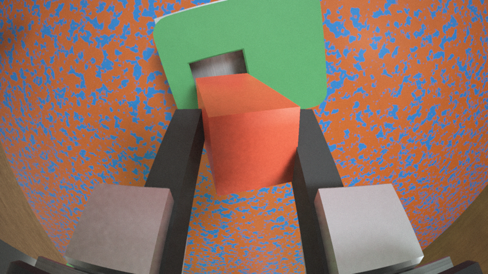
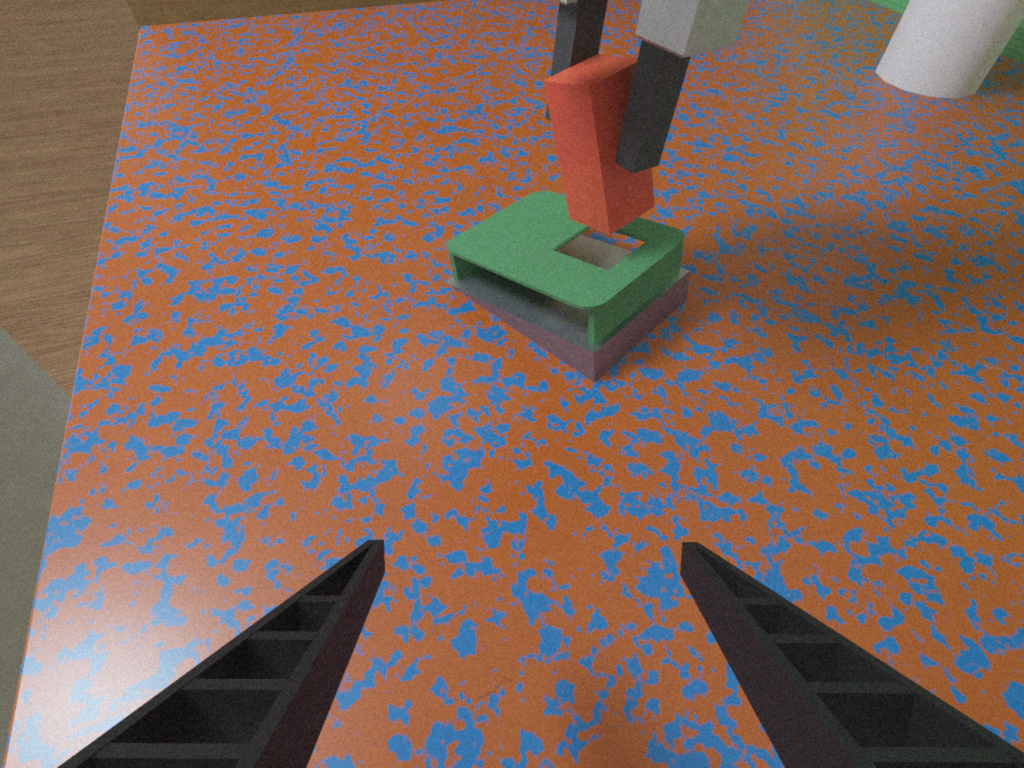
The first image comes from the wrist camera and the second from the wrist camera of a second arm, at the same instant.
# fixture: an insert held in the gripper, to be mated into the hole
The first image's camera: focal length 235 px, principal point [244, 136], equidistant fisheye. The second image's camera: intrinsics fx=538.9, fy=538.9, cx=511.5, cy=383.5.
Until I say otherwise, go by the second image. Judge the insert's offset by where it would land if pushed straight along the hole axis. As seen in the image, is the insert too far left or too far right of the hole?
Too far right
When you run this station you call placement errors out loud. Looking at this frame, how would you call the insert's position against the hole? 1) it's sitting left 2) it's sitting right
2
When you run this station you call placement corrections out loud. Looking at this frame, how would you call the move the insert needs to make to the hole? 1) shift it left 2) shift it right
1
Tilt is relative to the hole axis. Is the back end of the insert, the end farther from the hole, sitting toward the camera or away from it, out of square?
Toward the camera
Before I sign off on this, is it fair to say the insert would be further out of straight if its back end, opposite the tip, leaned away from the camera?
No
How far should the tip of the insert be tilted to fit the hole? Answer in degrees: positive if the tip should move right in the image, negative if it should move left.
-8°
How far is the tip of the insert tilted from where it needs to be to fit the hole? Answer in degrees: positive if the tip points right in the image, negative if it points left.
+8°
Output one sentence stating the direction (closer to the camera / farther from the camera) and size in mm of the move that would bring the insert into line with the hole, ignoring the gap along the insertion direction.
Move it 3 mm closer to the camera.
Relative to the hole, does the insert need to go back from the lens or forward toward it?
Forward toward the lens, 3 mm.
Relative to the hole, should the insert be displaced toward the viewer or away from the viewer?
Toward the viewer
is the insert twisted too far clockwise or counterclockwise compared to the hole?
clockwise
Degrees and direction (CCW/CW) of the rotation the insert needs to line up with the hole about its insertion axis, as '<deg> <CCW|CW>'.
11 CCW
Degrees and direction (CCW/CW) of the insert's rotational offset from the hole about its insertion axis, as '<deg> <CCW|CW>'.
11 CW
